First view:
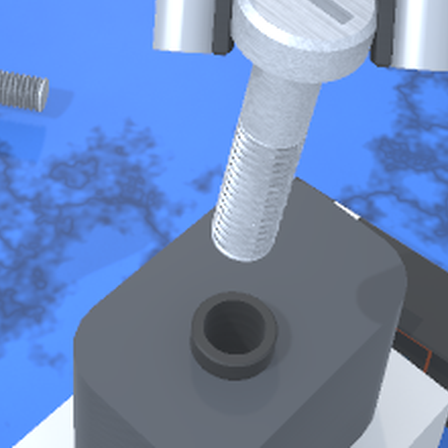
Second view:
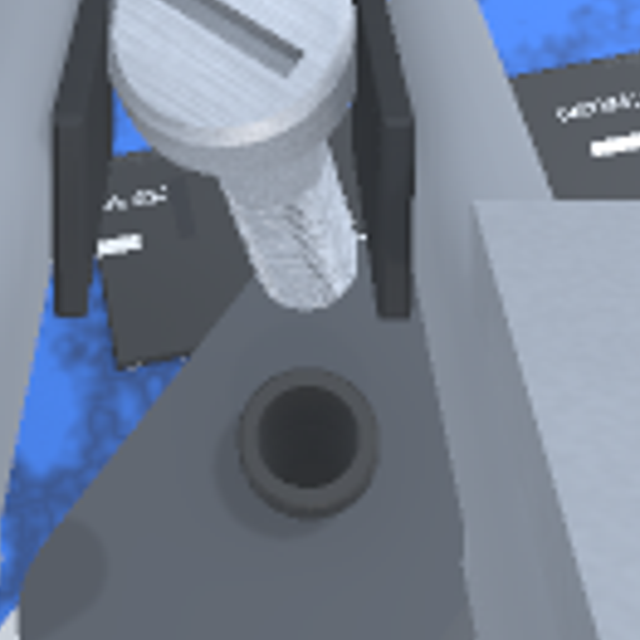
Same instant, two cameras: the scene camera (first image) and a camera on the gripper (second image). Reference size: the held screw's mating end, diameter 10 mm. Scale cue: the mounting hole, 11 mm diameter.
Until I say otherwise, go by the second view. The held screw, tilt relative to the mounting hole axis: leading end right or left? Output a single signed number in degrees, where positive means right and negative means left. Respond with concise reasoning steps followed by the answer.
Leading end at [307, 261]
50 mm back along its center line: [229, 32]
If it were straight, that would be at [292, 27]
The difference has a component of 63.4 px left
At about 13.4 px/mm, that's 63.4 / 13.4 = 4.7 mm
Its upper end leans asin(4.7 / 50) = 5° that way, so its leading end points right
Final answer: 5
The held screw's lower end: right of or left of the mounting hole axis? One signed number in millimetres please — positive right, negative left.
1.1
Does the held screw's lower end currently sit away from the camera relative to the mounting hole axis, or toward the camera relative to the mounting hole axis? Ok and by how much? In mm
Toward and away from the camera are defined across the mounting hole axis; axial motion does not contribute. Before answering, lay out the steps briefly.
The second view: leading end at [307, 261], mounting hole at [307, 436]
The first view: leading end at [242, 236], mounting hole at [234, 327]
Let g be the gap along the axis, d the offset away from the second view's camera, and s the offset to the right in the second view
s ≈ 1.1 mm
In the second view it looks 15.9 mm out along the axis: 0.27 g + 0.96 d - 0.01 s = 15.9
In the first view it looks 13.4 mm out along the axis: 0.56 g - 0.83 d - 0.06 s = 13.4
Solving: g = 34.3 mm, d = 6.9 mm
Final answer: 6.9 mm away
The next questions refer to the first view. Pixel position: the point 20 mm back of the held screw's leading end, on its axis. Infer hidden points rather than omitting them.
[265, 152]
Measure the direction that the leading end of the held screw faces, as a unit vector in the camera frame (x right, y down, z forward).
[-0.15, 0.74, 0.65]
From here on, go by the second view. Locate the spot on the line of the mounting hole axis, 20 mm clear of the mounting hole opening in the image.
[303, 379]
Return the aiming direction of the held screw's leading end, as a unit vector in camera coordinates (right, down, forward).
[0.16, 0.50, 0.85]
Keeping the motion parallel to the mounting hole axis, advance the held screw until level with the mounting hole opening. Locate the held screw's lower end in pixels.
[314, 372]
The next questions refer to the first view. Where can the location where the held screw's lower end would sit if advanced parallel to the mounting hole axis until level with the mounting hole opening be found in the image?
[226, 361]
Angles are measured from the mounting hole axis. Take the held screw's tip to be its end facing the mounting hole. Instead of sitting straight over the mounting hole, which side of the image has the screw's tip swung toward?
Left
